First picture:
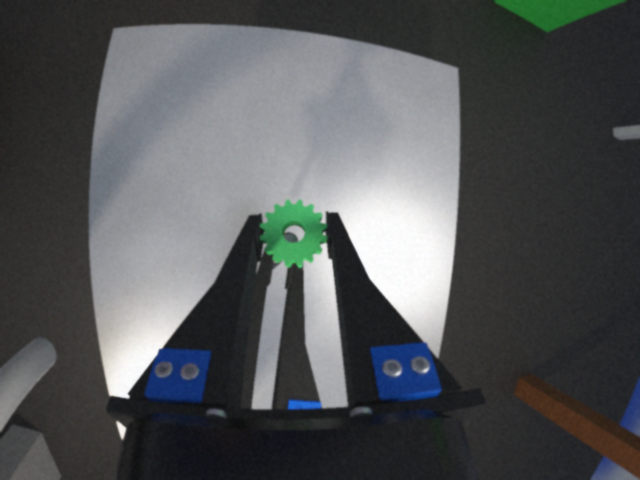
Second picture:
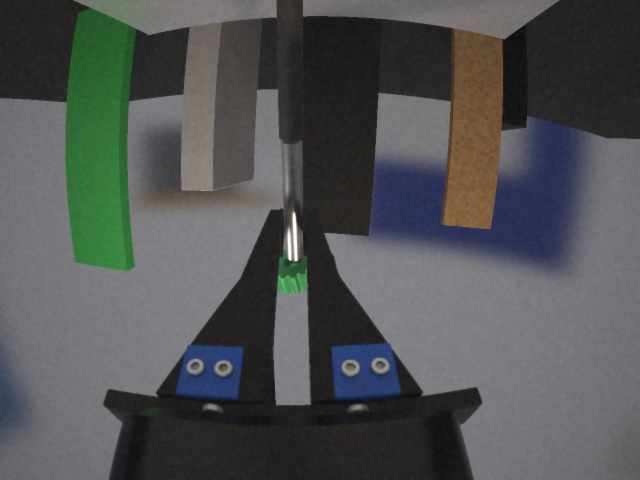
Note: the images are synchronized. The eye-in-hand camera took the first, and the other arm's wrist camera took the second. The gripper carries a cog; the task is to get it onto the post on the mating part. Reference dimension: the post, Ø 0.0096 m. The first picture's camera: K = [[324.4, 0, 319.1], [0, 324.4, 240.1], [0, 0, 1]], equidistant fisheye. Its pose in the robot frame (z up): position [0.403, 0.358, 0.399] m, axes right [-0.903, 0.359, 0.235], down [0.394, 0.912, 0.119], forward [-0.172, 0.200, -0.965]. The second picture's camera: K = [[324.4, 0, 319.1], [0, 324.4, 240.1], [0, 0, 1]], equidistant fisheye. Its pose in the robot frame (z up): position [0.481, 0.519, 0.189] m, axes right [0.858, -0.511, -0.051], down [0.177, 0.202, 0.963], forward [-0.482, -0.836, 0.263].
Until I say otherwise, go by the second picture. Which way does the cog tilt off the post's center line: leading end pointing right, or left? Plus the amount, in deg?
left, 11°
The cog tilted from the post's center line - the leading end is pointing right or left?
left
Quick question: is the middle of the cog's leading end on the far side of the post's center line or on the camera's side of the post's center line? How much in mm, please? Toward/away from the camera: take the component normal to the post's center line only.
far side, 2.3 mm
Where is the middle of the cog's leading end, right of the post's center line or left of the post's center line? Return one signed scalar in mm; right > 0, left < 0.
-1.5
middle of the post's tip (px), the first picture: (289, 241)
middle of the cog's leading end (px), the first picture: (294, 235)
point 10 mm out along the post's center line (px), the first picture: (292, 237)
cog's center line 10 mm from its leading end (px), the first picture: (293, 232)
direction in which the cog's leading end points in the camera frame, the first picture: [-0.03, 0.16, 0.99]
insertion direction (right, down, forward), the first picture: [-0.23, 0.17, 0.96]
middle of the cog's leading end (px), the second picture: (292, 261)
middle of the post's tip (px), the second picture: (295, 257)
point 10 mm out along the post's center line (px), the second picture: (295, 272)
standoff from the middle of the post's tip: 3.7 mm
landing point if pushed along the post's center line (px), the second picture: (292, 255)
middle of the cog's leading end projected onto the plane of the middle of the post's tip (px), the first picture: (293, 237)
